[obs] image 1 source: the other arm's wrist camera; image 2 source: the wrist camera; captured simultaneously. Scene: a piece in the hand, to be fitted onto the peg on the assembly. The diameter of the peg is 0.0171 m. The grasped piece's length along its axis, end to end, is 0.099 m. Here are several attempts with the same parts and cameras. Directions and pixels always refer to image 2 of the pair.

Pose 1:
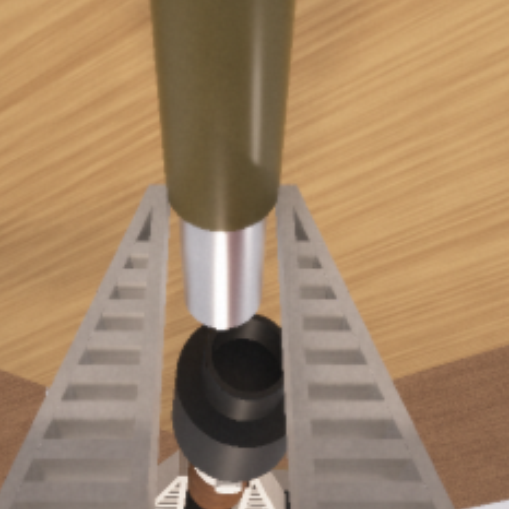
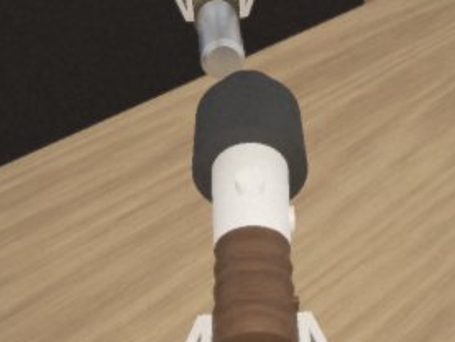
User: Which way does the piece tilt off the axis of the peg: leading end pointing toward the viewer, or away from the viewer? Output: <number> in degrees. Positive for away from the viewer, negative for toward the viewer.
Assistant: -1
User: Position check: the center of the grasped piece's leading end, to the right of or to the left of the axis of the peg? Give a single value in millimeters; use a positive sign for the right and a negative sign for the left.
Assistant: +6

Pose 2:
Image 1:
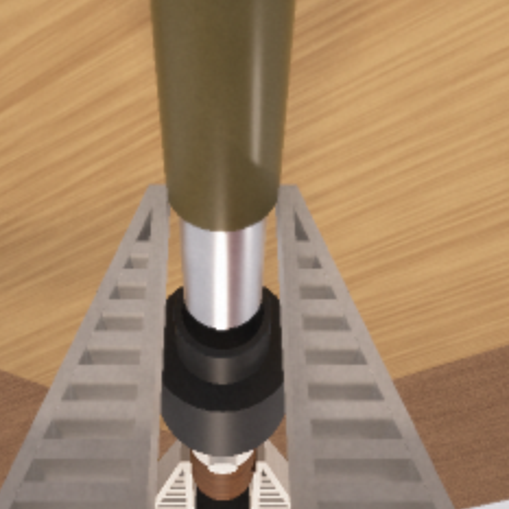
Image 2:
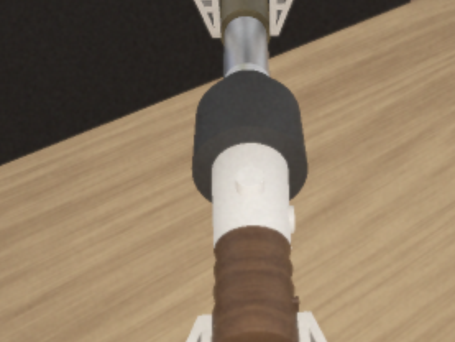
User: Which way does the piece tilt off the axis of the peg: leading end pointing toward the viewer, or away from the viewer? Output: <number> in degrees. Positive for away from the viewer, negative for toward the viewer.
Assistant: 0
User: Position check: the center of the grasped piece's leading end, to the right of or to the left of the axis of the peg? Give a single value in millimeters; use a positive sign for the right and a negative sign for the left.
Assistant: 0

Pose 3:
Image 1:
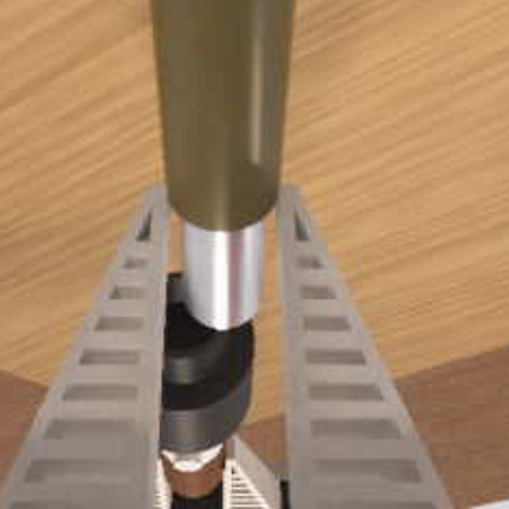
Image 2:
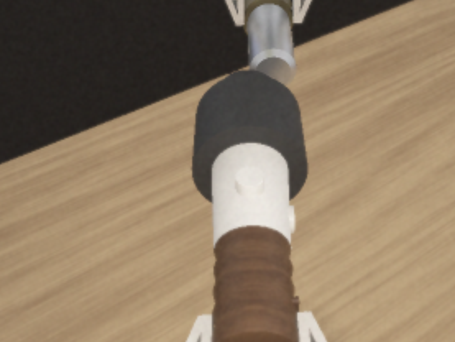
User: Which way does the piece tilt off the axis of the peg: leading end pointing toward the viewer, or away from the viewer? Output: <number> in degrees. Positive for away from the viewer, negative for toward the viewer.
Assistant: 0
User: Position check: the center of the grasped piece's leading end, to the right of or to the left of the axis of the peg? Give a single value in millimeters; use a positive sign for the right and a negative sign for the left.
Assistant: -10

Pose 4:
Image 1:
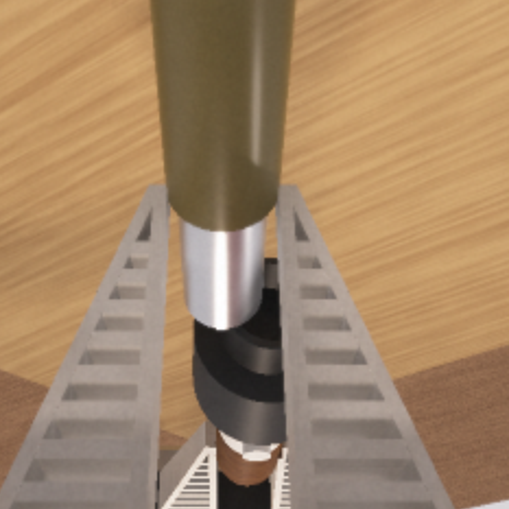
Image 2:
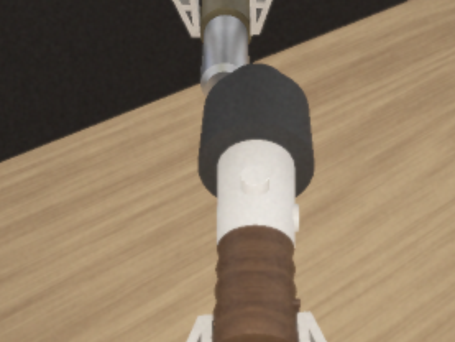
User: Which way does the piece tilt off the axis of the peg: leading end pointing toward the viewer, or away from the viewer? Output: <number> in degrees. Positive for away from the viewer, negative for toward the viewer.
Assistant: -2
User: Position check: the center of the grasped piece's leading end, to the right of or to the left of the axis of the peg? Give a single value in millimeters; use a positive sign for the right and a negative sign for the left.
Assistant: +11
